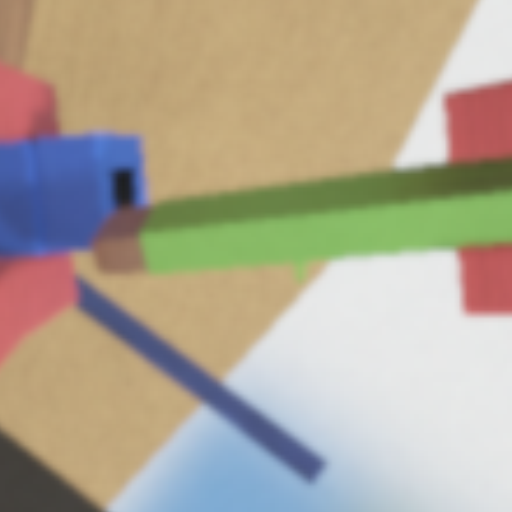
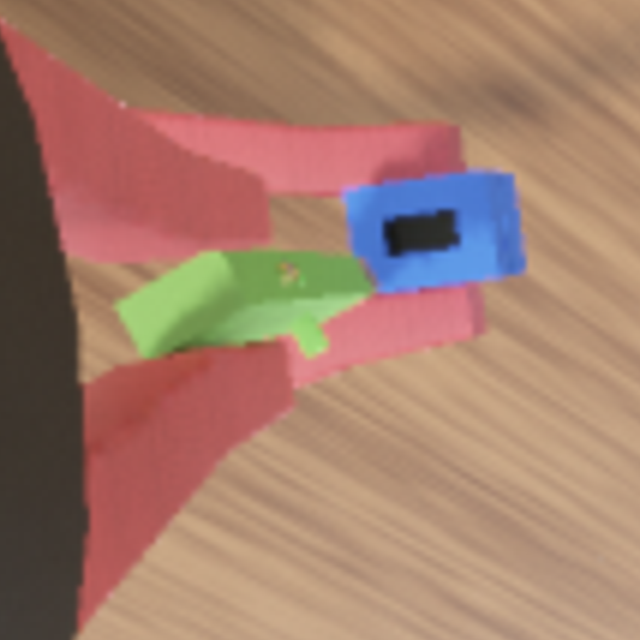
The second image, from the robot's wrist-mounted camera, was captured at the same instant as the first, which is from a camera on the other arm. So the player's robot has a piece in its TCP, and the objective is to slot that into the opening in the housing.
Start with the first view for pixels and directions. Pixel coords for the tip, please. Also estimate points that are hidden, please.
(102, 242)
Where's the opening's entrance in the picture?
(124, 188)
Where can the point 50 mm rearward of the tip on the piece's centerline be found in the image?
(481, 200)
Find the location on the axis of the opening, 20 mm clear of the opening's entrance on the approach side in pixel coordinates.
(262, 175)
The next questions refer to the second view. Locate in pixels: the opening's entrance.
(421, 233)
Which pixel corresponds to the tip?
(347, 290)
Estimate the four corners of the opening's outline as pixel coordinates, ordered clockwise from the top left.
(381, 218), (455, 208), (461, 248), (386, 258)
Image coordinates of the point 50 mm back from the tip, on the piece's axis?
(213, 302)
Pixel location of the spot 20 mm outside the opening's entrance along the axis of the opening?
(382, 234)
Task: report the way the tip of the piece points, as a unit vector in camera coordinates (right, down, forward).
[0.11, 0.01, 0.99]
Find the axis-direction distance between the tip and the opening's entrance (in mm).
0.2 mm
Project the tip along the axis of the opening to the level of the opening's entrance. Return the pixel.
(348, 290)
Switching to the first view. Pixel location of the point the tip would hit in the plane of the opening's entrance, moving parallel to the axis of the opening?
(101, 242)
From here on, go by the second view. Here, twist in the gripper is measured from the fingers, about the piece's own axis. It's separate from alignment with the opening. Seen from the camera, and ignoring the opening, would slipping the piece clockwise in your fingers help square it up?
Yes
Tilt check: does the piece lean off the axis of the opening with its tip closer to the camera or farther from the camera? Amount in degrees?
0°
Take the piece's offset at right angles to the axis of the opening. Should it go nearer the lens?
Yes
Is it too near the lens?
No
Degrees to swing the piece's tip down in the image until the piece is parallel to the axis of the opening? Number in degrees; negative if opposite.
-1
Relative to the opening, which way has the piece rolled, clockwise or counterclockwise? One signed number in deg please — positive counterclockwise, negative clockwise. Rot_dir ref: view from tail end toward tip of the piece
22
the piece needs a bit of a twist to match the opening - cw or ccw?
cw
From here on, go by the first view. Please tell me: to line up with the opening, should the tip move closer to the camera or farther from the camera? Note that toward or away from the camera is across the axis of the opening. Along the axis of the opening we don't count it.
Farther
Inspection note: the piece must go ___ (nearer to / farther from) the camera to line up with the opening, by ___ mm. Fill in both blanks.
Farther from, 11.6 mm
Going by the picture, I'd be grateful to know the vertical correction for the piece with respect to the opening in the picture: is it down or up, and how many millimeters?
Up, 7.1 mm
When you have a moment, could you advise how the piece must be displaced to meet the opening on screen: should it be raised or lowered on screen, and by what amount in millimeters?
Raised, 7.1 mm
